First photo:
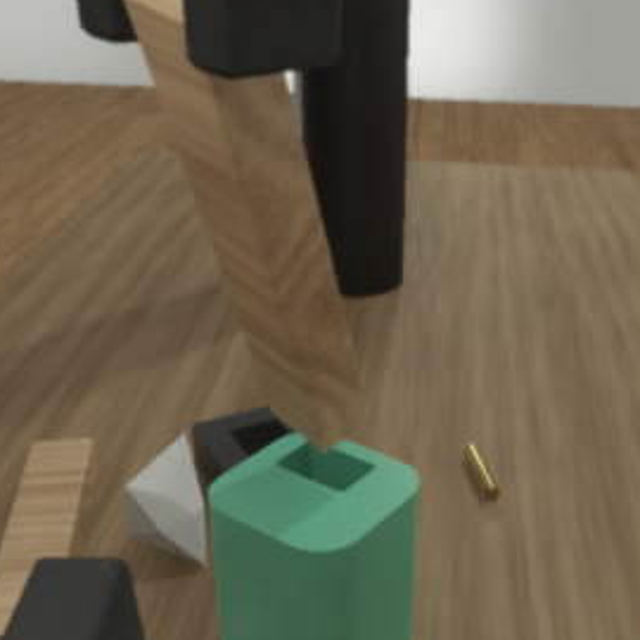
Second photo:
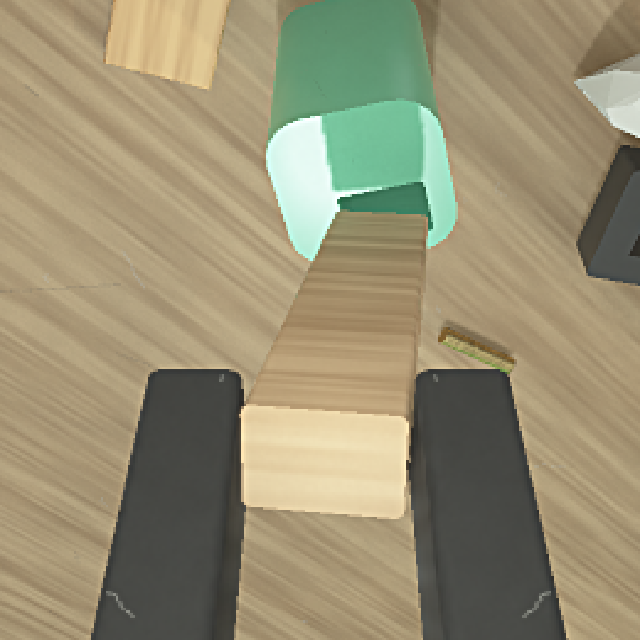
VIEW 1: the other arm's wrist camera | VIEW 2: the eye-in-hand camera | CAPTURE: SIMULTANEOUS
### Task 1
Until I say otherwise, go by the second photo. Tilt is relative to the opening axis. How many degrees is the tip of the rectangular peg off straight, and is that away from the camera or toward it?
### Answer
19.9°, away from the camera
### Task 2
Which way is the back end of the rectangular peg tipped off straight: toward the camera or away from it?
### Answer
The back end is tipped toward the camera.
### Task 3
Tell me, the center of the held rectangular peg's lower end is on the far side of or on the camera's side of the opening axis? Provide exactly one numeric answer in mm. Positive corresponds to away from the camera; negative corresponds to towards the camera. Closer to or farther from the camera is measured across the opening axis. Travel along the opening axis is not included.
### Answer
-3.5
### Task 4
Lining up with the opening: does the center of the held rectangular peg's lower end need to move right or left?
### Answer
Right
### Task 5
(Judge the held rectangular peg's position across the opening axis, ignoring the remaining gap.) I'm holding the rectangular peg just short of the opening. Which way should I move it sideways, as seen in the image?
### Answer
Right.
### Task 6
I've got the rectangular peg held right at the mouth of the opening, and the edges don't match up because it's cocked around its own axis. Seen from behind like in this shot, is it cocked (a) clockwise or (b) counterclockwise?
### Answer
a
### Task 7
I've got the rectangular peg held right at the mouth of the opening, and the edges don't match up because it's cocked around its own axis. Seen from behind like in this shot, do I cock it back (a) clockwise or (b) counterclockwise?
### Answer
b
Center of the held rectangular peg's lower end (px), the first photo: (319, 413)
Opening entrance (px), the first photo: (325, 465)
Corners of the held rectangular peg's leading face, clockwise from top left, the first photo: (268, 409), (314, 375), (371, 417), (325, 454)
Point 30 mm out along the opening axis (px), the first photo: (324, 359)
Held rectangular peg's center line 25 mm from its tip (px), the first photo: (297, 339)
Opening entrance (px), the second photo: (385, 214)
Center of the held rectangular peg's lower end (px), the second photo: (380, 243)
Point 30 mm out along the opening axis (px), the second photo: (392, 288)
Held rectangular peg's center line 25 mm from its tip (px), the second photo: (371, 276)
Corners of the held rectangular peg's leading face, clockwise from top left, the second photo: (334, 210), (428, 215), (425, 276), (333, 271)
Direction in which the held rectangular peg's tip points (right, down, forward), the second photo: [0.12, -0.27, 0.95]
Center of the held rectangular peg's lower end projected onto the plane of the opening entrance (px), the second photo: (377, 202)
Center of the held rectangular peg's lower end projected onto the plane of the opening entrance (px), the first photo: (320, 473)
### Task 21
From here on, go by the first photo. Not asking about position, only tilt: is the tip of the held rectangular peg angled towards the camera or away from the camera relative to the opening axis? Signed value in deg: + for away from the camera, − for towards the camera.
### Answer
17.7
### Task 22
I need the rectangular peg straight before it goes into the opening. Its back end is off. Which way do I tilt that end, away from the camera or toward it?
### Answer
Away from the camera.
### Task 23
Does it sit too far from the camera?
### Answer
No.
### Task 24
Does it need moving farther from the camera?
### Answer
Yes.
